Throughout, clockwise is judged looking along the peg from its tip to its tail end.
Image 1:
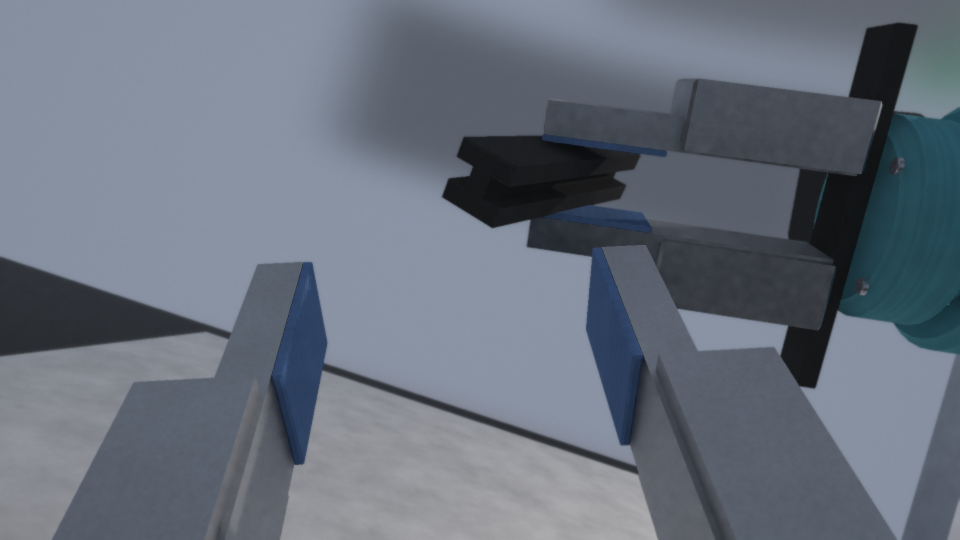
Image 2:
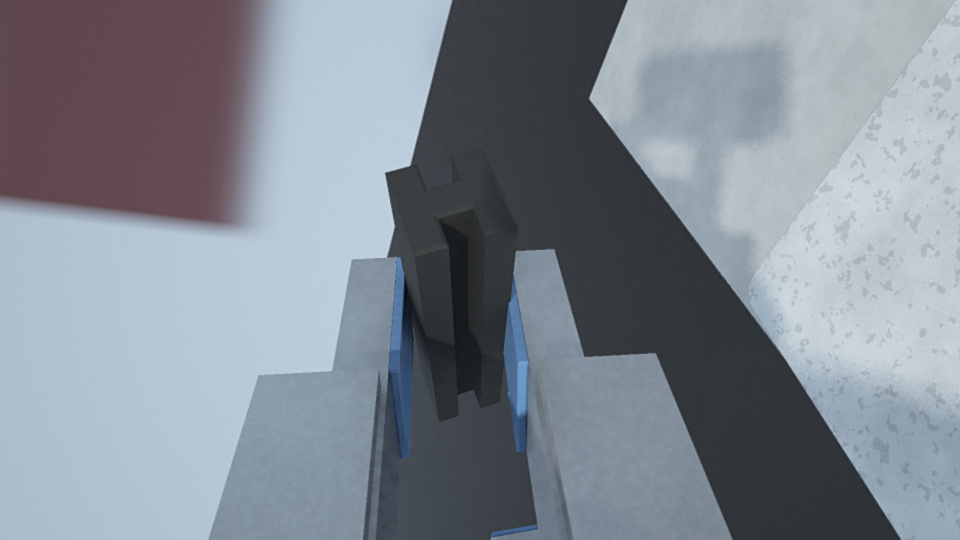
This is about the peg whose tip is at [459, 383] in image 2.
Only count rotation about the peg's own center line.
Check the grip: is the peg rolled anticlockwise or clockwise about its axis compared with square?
clockwise
